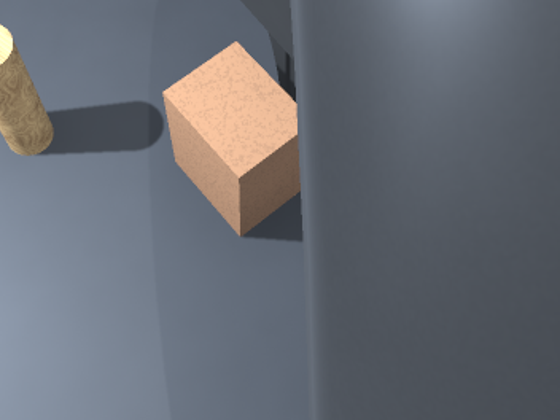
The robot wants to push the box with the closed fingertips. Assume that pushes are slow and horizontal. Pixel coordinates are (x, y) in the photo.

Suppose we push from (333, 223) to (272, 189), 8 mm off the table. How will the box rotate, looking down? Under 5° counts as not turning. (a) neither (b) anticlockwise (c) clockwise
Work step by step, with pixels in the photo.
In the photo, it goes mostly left.
The center of mass is at (238, 143). Projected to the push's height, it's at (239, 169).
The push's line passes through the center of mass.
Pushing left, through the center of mass, slides it with almost no turn.
Answer: a
